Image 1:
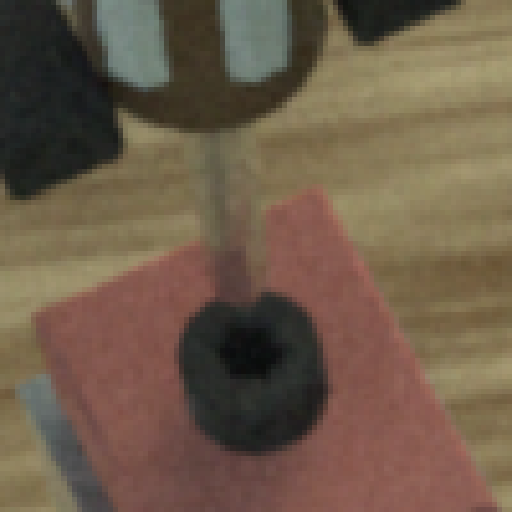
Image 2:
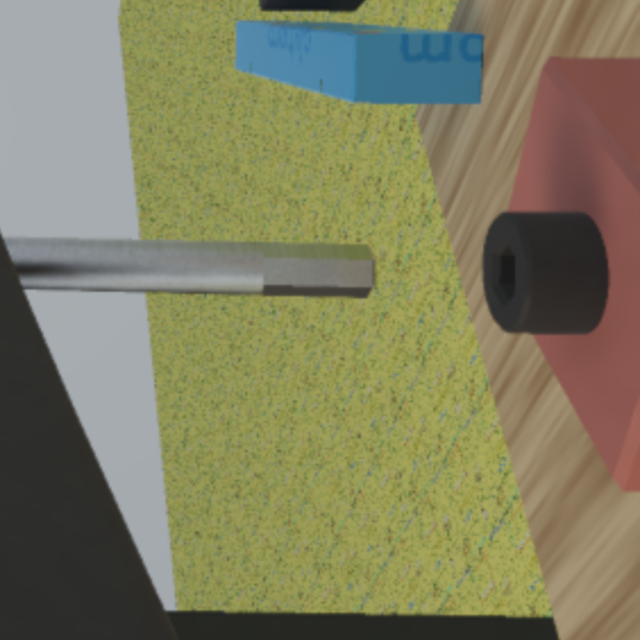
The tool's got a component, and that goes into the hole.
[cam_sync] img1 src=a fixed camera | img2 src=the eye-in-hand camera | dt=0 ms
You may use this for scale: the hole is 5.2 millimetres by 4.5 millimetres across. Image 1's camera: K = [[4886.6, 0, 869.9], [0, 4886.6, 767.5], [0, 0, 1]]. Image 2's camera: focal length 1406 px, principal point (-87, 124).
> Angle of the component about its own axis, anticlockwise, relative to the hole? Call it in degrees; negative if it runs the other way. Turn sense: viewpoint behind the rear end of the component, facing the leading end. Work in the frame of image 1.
0

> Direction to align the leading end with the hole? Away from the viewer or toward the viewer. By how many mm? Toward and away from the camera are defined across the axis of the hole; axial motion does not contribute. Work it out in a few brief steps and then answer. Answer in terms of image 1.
Image 1: leading end at (239, 279), hole at (248, 349)
Image 2: leading end at (370, 271), hole at (503, 272)
Let g be the gap along the axis, d the offset away from image 1's camera, and s the offset to the right in image 1
s ≈ 0.5 mm
In image 1 it looks 5.3 mm out along the axis: 0.47 g + 0.88 d = 5.3
In image 2 it looks 11.2 mm out along the axis: 0.93 g - 0.23 d + 0.27 s = 11.2
Solving: g = 11.8 mm, d = -0.3 mm
So: away, 0.3 mm

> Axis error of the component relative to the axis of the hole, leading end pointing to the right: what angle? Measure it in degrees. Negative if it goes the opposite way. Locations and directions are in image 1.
-2

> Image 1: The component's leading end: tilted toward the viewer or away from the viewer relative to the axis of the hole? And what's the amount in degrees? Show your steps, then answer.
If it were straight, the component would be seen about 29° from end-on
It's seen about 26° from end-on
Its rear end leans 29 - 26 = 3° toward the viewer, so its leading end points away from the viewer
So: away, 3°
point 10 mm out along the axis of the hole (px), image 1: (234, 288)
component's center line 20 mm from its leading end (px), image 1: (221, 155)
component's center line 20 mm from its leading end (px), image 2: (150, 266)
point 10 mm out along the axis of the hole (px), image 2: (392, 271)
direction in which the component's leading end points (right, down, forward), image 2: [1.00, 0.02, -0.09]
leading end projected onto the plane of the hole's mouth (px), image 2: (500, 272)
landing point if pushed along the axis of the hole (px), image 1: (255, 352)
